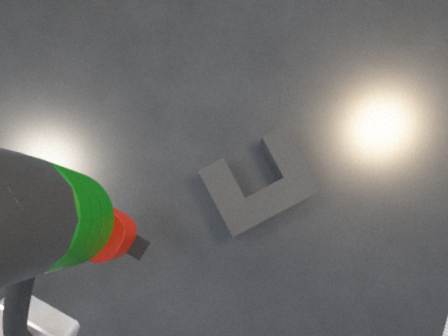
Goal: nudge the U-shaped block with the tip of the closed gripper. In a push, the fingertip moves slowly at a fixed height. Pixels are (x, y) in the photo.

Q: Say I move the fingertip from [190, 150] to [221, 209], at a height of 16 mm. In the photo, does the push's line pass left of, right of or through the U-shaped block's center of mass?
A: Left of it

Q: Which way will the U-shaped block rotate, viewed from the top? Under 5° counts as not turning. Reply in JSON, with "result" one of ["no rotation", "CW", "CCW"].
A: {"result": "CCW"}
